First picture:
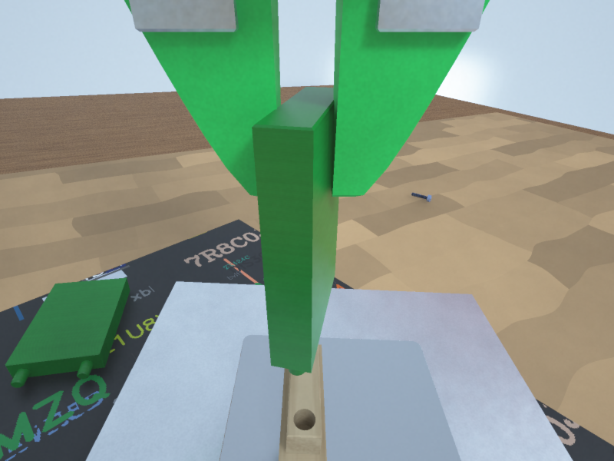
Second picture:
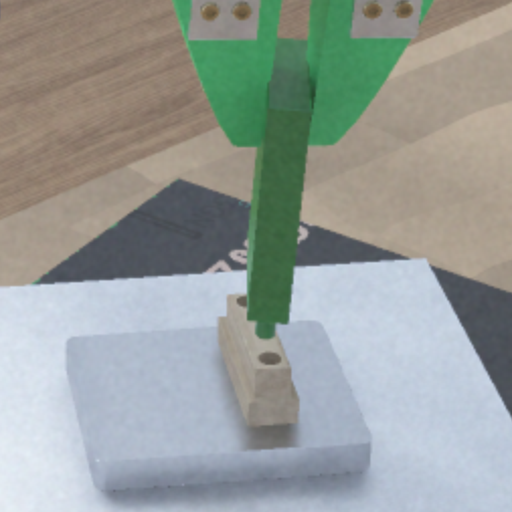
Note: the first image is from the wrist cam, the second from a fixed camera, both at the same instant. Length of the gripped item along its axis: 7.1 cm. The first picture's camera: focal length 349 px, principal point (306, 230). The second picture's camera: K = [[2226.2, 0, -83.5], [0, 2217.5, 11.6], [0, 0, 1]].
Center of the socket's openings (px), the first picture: (304, 376)
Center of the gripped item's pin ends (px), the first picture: (307, 332)
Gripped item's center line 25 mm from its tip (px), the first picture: (307, 270)
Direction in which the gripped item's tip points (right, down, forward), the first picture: [0.00, 0.86, 0.51]
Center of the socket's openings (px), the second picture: (258, 329)
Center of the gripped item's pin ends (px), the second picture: (264, 306)
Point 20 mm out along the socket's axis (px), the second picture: (260, 267)
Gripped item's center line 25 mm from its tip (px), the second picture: (272, 226)
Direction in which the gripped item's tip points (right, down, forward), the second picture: [-0.02, 0.91, 0.42]
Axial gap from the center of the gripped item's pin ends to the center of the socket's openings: 1.2 cm
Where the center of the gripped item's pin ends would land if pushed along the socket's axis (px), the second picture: (263, 344)
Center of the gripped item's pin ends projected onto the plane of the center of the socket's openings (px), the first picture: (305, 357)
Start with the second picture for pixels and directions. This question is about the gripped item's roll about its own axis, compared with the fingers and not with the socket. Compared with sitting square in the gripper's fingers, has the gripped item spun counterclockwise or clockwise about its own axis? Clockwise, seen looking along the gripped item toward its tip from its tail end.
Clockwise
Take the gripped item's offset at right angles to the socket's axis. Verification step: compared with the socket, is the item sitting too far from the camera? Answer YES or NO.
NO
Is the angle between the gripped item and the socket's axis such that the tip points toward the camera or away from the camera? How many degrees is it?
1° toward
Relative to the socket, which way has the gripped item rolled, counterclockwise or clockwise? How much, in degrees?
12° clockwise
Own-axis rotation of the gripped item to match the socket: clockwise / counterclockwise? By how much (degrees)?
12° counterclockwise
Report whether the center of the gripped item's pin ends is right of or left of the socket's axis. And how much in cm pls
0.1 cm right
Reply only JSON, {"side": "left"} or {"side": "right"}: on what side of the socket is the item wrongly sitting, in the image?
{"side": "right"}
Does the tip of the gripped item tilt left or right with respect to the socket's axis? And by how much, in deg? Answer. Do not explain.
3° left
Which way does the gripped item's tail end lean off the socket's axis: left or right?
Right
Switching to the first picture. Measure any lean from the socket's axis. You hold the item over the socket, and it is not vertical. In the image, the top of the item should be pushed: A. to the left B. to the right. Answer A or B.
B
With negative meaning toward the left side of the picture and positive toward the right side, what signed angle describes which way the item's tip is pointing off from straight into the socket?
+3°
